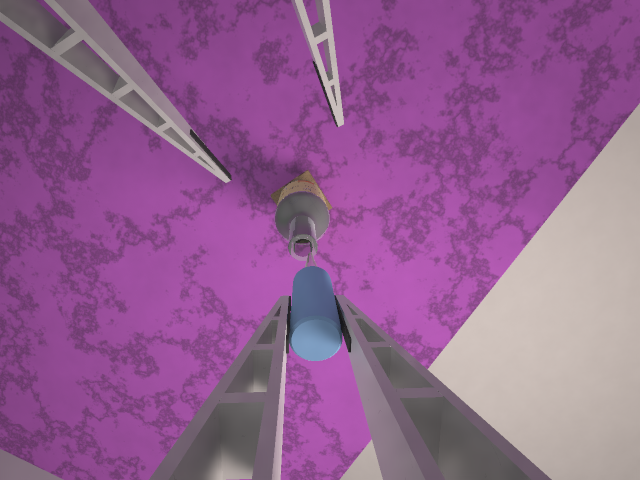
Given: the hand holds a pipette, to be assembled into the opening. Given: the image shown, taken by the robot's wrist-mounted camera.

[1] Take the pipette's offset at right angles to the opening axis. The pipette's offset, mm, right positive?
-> 4.6 mm
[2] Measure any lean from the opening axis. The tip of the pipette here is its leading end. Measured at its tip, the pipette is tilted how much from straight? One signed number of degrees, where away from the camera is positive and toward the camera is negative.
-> +3°
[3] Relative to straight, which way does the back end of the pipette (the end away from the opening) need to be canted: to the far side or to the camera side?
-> Far side
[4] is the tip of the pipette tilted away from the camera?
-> yes
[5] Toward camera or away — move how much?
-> 4.5 mm toward the camera.
